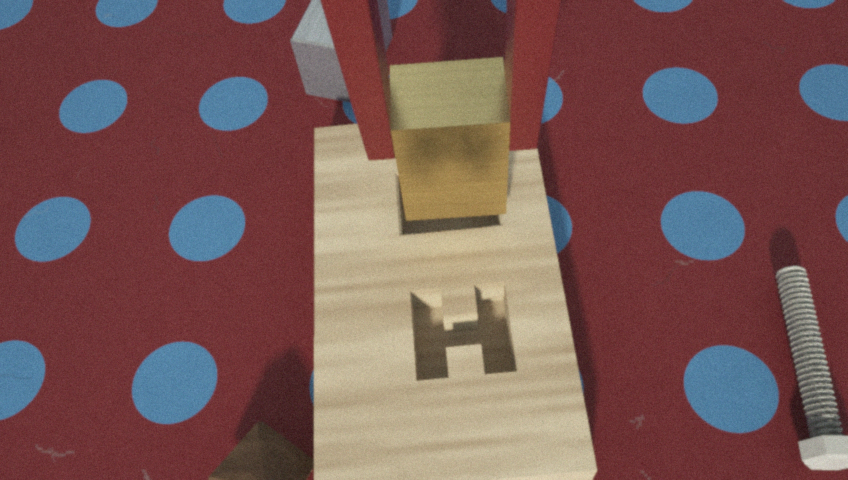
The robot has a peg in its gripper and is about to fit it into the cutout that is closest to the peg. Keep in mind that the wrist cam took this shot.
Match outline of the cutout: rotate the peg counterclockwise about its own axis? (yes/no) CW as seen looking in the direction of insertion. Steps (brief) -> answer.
Across its lower end, its midline runs from [405, 190] to [503, 183]
Matched to the cutout, that would run from [405, 192] to [502, 182]
So it's rolled about 2° clockwise
Answer: Yes
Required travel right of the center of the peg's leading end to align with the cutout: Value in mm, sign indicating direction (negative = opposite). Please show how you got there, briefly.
Lower end at [454, 187], cutout at [447, 198]
Gap along the axis ≈ 3.7 mm
Pushed straight in, it lands at [454, 196]
Its miss has a component of 7.1 px right
Scale that way ≈ 4.49 px/mm
Offset = 7.1 / 4.49 = 1.6 mm
Answer: -1.6
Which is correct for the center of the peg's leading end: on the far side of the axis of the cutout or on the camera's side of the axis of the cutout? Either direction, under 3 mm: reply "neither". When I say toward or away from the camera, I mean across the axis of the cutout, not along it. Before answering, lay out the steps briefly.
Lower end at [454, 187], cutout at [447, 198]
Gap along the axis ≈ 3.7 mm
Pushed straight in, it lands at [454, 196]
Its miss has a component of 1.3 px away from the camera
Scale that way ≈ 3.75 px/mm
Offset = 1.3 / 3.75 = 0.3 mm
Answer: neither
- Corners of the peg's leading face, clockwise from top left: [404, 161], [500, 155], [506, 214], [406, 220]
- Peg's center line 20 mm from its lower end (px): [450, 129]
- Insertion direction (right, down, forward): [0.07, 0.50, 0.86]
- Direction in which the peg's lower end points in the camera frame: [0.07, 0.50, 0.86]
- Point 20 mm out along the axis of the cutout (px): [443, 143]
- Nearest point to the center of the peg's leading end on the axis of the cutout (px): [447, 189]
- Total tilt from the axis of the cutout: 0°
